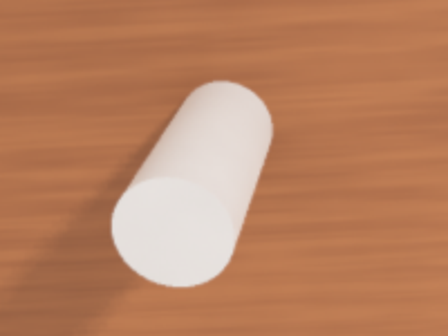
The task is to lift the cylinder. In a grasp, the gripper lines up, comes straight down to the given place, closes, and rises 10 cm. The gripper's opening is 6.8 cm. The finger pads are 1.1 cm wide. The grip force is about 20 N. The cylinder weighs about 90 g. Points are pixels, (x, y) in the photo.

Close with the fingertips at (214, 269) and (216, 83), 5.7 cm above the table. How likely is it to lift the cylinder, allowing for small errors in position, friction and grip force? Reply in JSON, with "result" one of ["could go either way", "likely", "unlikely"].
{"result": "likely"}
